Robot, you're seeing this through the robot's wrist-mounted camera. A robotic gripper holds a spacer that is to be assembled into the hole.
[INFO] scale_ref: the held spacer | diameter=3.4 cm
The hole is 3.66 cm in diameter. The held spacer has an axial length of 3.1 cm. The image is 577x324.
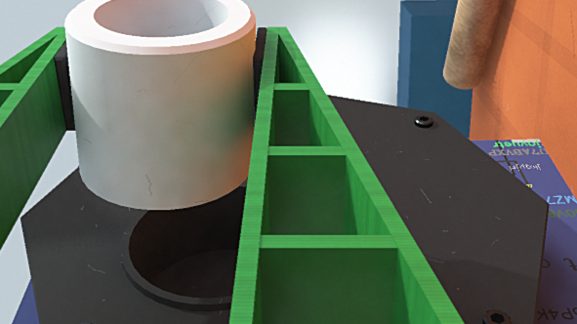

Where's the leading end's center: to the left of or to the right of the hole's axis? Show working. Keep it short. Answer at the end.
Leading end at (168, 159), hole at (216, 235)
Gap along the axis ≈ 19.2 mm
Pushed straight in, it lands at (176, 235)
Its miss has a component of 40.5 px to the left
Scale that way ≈ 4.8 px/mm
Offset = 40.5 / 4.8 = 8.4 mm
=> Left

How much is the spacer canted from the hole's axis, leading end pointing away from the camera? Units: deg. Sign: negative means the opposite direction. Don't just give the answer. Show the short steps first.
If it were straight, the spacer would be seen about 57° from end-on
It's seen about 59° from end-on
Its back end leans 59 - 57 = 2° further from the camera, so its leading end points nearer to the camera
=> -2

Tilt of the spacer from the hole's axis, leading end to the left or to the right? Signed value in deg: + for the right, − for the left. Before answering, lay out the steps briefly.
Leading end at (168, 159)
30 mm back along its center line: (162, 19)
If it were straight, that would be at (154, 20)
The difference has a component of 8.3 px to the right
At about 5.59 px/mm, that's 8.3 / 5.59 = 1.5 mm
Its back end leans asin(1.5 / 30) = 3° that way, so its leading end points to the left
=> -3

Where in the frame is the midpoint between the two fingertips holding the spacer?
(174, 62)

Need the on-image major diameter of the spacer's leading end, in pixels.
174 px

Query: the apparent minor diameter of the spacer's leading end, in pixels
90 px

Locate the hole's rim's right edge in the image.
(301, 225)

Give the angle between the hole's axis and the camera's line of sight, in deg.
51 degrees

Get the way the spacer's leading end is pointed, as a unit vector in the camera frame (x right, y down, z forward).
[-0.04, 0.91, 0.42]

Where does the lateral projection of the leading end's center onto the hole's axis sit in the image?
(211, 159)

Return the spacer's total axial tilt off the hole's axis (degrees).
3 degrees
